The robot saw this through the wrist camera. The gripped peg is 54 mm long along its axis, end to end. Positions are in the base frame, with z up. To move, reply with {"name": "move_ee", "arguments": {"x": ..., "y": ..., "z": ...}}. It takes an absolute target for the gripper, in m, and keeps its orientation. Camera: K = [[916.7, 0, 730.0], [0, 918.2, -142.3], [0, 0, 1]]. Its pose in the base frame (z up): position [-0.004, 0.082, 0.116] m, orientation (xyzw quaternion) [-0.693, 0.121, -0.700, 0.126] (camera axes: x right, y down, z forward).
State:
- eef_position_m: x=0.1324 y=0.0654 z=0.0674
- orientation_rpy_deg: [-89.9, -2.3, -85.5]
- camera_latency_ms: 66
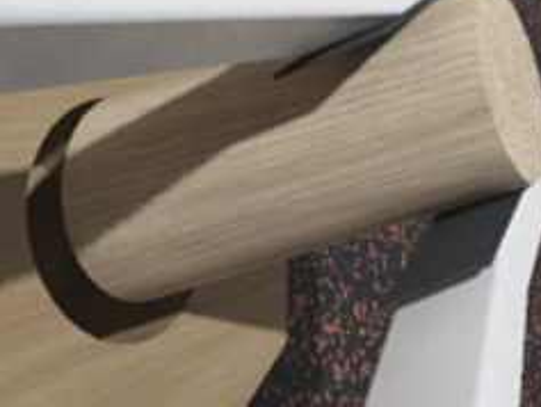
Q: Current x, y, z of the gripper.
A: x=0.1324 y=0.0654 z=0.0674
